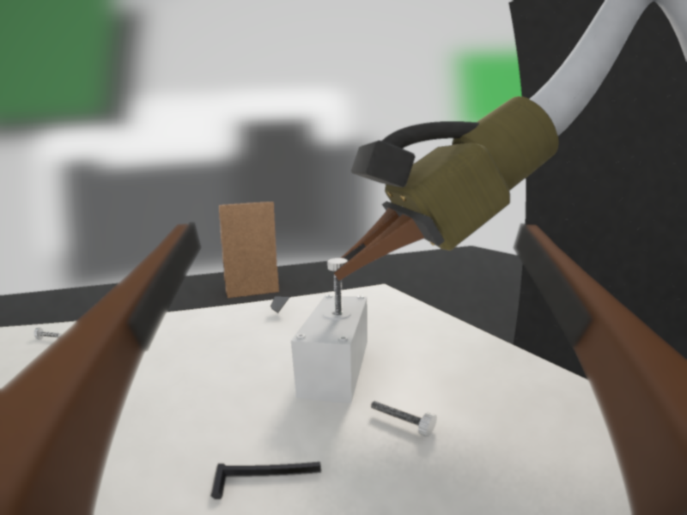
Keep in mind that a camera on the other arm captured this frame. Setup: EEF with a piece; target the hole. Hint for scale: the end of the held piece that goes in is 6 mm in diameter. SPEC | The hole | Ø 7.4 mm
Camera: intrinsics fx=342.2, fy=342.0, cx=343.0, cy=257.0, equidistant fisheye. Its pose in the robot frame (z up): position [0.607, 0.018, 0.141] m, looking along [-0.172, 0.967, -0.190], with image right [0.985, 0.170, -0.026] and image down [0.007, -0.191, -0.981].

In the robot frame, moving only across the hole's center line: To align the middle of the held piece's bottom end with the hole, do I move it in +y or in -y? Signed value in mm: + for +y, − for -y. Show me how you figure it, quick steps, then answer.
Move right ≈ -1.2 mm, along [0.98, 0.20, 0.00]
Move away from the camera ≈ 3.9 mm, along [-0.20, 0.98, 0.00]
y: -1.2 × 0.2 + 3.9 × 0.98 = 3.6 mm
Answer: 3.6
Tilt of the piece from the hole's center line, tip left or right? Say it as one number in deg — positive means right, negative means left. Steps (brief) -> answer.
Tip at x=338, y=314
30 mm back along its center line: x=337, y=277
If it were straight, that would be at x=337, y=276
The difference has a component of 0.3 px right
At about 1.34 px/mm, that's 0.3 / 1.34 = 0.2 mm
Its top leans asin(0.2 / 30) = 0° that way
Answer: 0
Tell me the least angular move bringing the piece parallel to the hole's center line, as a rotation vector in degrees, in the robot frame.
[-4, -1, 0]
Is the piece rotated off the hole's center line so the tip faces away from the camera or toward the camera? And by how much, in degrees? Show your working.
If it were straight, the piece would be seen about 70° from end-on
It's seen about 66° from end-on
Its top leans 70 - 66 = 4° toward the camera, so its tip points away from the camera
Answer: Away, 4 degrees
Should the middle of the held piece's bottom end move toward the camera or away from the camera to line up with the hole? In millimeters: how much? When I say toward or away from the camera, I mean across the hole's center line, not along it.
Can't tell exactly from this view: probably between 1.0 mm toward and 9.0 mm away. I'd look again from closer, or from another side.
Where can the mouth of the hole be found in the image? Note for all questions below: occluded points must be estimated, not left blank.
x=337, y=313
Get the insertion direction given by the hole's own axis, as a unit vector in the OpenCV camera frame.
[0.03, 0.98, 0.19]
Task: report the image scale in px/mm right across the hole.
1.3
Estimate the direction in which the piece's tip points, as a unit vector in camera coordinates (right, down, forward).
[0.02, 0.97, 0.26]
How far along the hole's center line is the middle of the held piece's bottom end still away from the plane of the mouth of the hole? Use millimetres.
0.3 mm
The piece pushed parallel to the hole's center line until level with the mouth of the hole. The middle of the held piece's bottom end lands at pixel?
x=338, y=314
